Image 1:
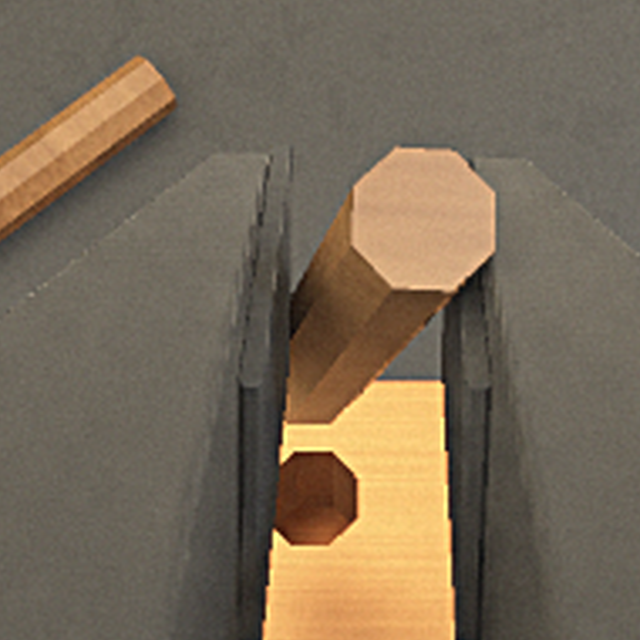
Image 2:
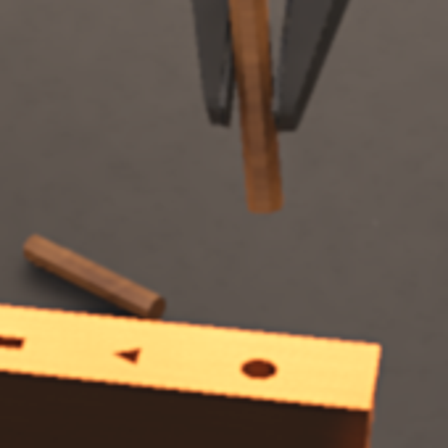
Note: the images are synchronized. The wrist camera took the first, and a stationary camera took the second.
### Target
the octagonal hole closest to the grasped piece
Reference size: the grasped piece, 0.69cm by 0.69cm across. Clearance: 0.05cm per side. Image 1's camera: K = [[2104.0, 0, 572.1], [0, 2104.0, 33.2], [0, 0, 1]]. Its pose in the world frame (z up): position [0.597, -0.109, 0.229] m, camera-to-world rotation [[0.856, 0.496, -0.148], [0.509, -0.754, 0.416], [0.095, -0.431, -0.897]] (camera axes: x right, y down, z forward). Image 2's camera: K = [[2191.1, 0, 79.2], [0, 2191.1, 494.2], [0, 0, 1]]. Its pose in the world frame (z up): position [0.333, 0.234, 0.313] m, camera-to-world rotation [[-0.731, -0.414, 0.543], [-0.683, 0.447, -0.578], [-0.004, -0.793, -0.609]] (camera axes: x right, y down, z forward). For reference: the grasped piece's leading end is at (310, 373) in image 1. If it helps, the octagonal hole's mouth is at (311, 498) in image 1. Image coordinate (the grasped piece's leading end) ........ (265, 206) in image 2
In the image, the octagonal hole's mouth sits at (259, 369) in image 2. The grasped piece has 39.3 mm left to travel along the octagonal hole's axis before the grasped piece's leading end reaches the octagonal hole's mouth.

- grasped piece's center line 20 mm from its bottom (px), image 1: (350, 318)
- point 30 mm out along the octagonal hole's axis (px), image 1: (304, 401)
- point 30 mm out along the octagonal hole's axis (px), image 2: (265, 248)
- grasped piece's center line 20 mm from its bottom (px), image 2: (257, 113)
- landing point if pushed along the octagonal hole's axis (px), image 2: (256, 367)
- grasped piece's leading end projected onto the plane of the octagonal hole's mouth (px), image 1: (318, 505)
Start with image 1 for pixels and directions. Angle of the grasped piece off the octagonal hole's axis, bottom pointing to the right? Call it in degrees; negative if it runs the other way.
-8
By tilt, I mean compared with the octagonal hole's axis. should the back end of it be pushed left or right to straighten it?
left
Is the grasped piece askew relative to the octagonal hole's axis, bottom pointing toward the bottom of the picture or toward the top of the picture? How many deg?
up, 7°
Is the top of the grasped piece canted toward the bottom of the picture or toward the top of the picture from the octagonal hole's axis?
down
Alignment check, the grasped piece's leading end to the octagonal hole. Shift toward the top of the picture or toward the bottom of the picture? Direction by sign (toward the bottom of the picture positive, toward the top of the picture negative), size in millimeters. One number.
-0.6
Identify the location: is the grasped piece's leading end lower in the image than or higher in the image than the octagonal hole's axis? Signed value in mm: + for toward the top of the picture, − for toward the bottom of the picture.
-0.6
